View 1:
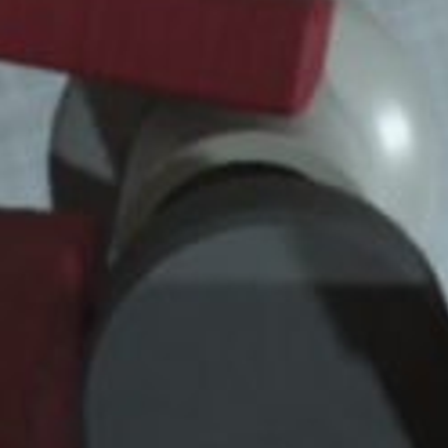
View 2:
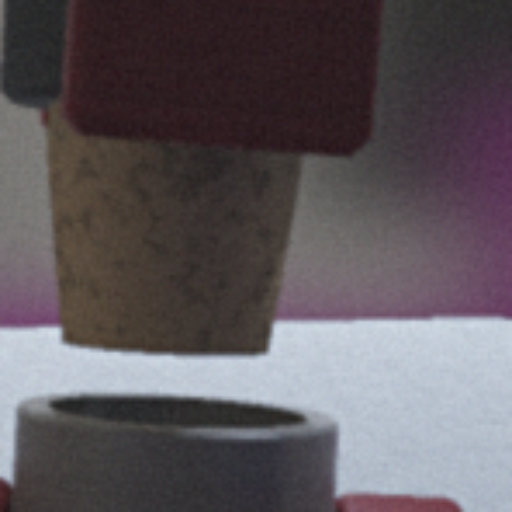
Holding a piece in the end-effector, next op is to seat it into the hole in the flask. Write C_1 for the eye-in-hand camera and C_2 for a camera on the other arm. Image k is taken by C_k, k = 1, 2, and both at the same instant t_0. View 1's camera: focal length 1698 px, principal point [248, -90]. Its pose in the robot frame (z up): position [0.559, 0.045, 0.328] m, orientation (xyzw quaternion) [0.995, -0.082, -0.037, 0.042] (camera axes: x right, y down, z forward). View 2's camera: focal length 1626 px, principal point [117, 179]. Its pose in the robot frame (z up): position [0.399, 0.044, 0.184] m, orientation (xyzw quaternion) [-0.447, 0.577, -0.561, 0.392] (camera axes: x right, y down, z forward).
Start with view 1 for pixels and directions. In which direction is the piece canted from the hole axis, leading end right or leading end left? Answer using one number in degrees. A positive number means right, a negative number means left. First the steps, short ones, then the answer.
Leading end at [263, 277]
30 mm back along its center line: [273, 390]
If it were straight, that would be at [273, 390]
The difference has a component of 0.1 px left
At about 11.81 px/mm, that's 0.1 / 11.81 = 0.0 mm
Its rear end leans asin(0.0 / 30) = 0° that way
Answer: 0

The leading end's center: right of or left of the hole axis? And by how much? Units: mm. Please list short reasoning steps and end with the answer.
Leading end at [263, 277], hole at [249, 271]
Gap along the axis ≈ 5.7 mm
Pushed straight in, it lands at [262, 260]
Its miss has a component of 13.6 px right
Scale that way ≈ 9.47 px/mm
Offset = 13.6 / 9.47 = 1.4 mm
Answer: 1.4 mm right

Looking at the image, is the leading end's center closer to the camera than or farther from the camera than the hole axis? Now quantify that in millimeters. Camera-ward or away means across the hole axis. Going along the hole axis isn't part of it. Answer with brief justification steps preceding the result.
View 1: leading end at [263, 277], hole at [249, 271]
View 2: leading end at [165, 346], hole at [177, 410]
Let g be the gap along the axis, d the offset away from view 1's camera, and s the offset to the right in view 1
s ≈ 1.4 mm
In view 1 it looks 0.7 mm out along the axis: 0.31 g + 0.95 d - 0.01 s = 0.7
In view 2 it looks 5.8 mm out along the axis: 0.99 g + 0.03 d + 0.11 s = 5.8
Solving: g = 5.7 mm, d = -1.1 mm
Answer: 1.1 mm closer

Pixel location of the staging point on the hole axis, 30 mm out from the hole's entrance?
[255, 379]

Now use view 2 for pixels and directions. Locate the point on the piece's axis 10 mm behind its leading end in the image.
[170, 238]

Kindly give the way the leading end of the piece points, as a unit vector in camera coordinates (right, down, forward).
[-0.05, 1.00, -0.02]

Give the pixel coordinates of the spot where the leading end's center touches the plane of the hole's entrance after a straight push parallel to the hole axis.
[161, 408]

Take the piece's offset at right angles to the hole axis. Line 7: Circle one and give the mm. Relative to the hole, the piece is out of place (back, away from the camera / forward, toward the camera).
Back, away from the camera, 1.1 mm

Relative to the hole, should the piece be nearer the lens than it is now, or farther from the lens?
Nearer
